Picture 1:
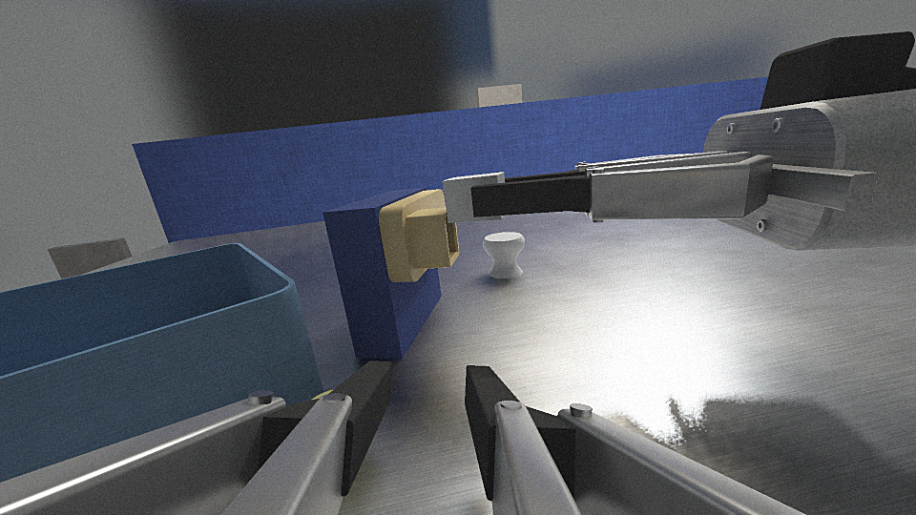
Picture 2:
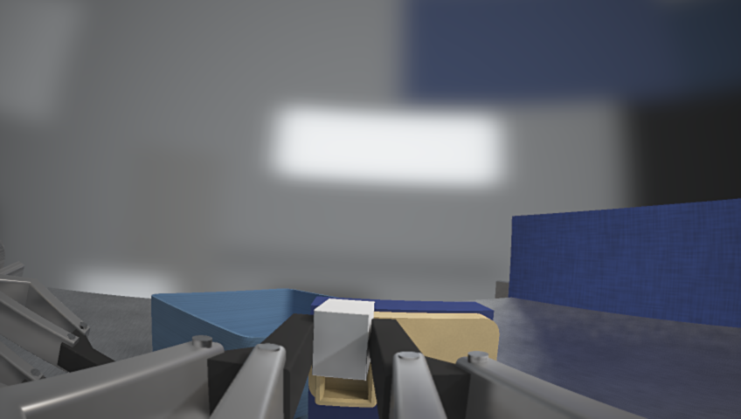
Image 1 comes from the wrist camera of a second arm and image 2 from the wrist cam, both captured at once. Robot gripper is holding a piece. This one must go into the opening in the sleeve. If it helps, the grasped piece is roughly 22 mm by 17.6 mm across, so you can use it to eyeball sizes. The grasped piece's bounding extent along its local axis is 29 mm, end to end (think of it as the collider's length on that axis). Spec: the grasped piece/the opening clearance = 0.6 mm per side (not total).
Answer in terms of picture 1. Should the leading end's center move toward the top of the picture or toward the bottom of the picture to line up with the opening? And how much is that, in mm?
20 mm down
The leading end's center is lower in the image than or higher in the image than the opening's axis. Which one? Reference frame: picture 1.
Higher
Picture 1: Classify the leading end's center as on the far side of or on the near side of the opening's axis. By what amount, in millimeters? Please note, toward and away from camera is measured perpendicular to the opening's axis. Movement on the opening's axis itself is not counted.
3 mm to the near side
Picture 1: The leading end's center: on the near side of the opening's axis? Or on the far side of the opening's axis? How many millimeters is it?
3 mm to the near side
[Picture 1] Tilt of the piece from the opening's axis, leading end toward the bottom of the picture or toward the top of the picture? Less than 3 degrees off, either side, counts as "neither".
neither
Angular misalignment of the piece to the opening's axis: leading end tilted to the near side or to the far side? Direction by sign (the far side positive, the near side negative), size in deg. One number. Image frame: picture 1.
6
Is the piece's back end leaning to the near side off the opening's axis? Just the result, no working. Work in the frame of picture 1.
Yes
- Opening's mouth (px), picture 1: (452, 236)
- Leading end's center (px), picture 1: (450, 199)
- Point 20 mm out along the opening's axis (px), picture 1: (487, 234)
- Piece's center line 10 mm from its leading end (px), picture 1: (467, 198)
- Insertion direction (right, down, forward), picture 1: [-0.97, 0.04, 0.24]
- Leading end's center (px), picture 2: (350, 327)
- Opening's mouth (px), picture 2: (346, 374)
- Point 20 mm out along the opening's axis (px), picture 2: (345, 393)
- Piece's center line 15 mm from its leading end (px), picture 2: (345, 336)
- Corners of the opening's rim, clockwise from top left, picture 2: (324, 346), (371, 348), (368, 400), (322, 398)
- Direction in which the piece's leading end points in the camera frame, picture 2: [0.06, 0.11, 0.99]
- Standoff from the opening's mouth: 1 mm
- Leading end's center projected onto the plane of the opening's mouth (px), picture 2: (350, 326)
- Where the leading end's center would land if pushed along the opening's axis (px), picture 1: (448, 199)
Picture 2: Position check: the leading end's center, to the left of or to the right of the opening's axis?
Right
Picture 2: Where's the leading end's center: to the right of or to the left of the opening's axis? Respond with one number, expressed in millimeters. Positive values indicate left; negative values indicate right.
-1
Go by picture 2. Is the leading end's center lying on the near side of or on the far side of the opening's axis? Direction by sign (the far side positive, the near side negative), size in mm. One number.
-20
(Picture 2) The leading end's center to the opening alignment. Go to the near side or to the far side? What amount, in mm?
20 mm to the far side
